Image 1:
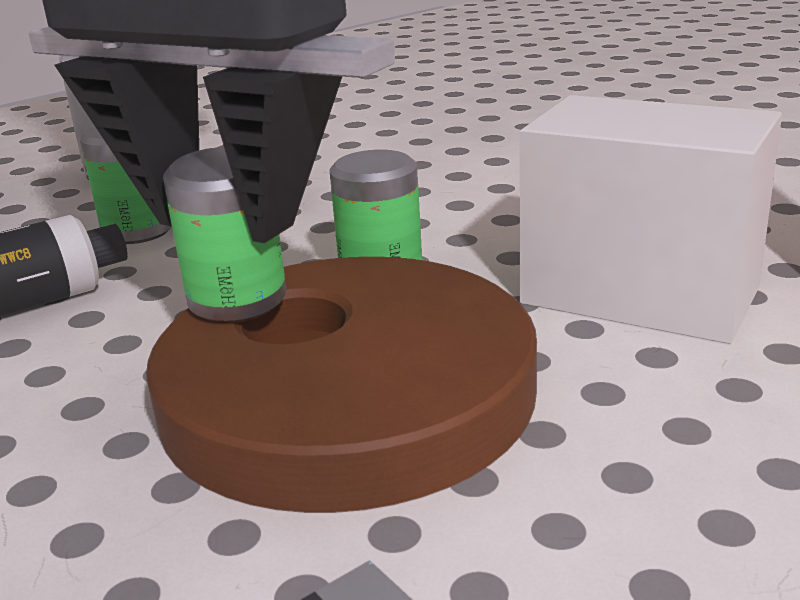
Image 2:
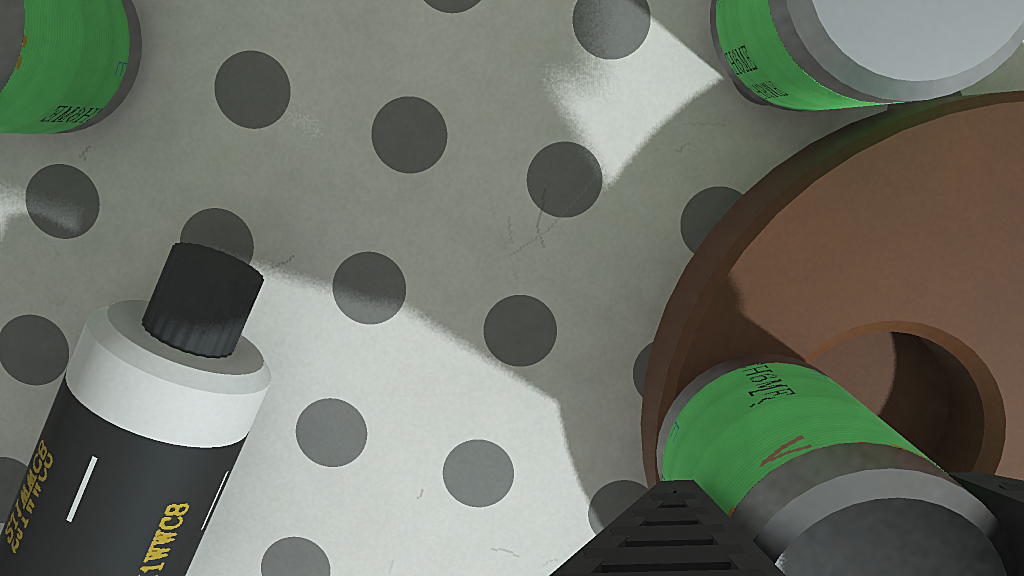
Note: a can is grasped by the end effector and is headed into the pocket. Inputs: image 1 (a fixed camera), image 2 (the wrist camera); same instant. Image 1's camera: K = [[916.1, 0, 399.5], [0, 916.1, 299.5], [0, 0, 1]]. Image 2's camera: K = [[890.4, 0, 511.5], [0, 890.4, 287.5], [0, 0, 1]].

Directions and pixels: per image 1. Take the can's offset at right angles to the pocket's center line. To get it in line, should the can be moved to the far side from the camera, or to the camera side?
To the camera side, 11.9 mm.
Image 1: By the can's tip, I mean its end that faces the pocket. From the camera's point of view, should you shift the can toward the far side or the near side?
The near side
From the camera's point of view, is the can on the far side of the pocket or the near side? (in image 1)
The far side
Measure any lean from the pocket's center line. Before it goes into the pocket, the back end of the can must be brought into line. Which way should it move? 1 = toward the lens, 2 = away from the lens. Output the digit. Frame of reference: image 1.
2
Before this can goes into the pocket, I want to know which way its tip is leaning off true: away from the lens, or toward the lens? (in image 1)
Away from the lens
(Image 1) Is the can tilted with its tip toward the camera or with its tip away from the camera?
It's tilted 3.6° with its tip away from the camera.
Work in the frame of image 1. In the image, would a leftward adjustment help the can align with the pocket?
No
